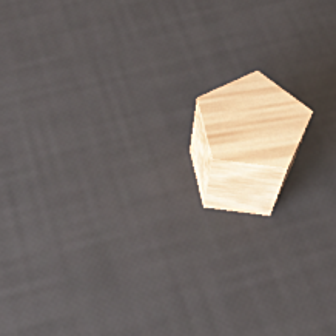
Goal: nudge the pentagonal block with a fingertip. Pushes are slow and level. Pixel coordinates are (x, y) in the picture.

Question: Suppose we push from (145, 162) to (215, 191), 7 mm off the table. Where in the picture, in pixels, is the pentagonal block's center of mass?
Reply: (246, 147)

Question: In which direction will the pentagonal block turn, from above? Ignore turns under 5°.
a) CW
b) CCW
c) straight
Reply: b
